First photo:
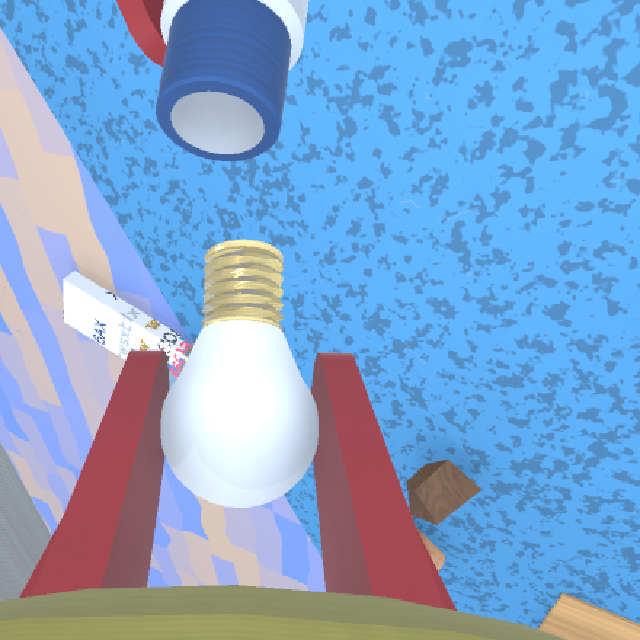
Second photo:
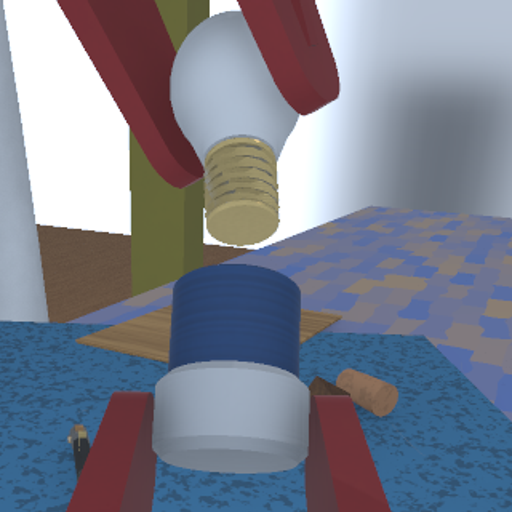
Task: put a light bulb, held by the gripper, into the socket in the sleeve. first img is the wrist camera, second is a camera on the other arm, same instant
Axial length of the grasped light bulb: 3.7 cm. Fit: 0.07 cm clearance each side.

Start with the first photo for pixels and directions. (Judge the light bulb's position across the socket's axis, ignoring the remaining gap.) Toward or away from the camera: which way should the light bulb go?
Toward the camera
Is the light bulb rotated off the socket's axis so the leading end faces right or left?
Left
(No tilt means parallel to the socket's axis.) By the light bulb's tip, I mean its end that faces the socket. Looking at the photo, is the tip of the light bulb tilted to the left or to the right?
To the left.
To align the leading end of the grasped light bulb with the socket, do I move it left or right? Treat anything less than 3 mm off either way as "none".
Left
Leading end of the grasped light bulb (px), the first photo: [244, 256]
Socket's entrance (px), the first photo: [217, 125]
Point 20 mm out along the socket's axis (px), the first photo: [196, 256]
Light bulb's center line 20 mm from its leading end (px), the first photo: [240, 387]
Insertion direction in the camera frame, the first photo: [0.14, -0.97, 0.18]
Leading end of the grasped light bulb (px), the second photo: [242, 226]
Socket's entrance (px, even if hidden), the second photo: [237, 292]
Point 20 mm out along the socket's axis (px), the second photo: [243, 161]
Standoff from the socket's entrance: 15.4 mm
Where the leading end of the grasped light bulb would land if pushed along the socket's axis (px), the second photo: [238, 319]
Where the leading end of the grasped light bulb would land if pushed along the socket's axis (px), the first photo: [257, 163]
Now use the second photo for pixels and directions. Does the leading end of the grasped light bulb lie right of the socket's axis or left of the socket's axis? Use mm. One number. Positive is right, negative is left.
0.4
